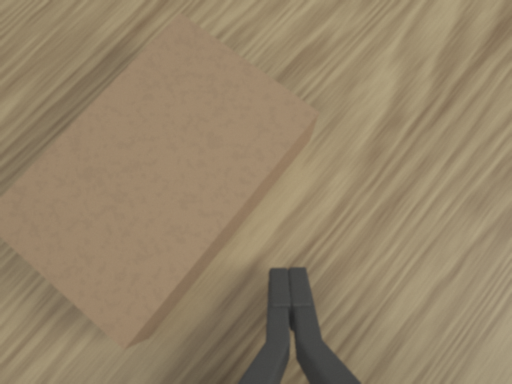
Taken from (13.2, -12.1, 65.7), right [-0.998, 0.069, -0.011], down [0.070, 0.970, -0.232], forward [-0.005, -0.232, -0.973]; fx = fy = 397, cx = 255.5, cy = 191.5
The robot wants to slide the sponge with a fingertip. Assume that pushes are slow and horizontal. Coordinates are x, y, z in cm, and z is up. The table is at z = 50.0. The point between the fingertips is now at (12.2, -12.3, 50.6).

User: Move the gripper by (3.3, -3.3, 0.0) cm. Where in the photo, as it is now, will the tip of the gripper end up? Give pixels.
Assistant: (195, 199)

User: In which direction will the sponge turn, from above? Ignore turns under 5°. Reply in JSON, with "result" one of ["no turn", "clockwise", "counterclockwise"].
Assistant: {"result": "no turn"}

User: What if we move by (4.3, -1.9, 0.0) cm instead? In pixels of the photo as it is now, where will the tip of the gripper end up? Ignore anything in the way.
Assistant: (170, 238)

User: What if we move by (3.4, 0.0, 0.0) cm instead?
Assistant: (196, 287)

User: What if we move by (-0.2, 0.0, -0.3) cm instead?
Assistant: (292, 281)
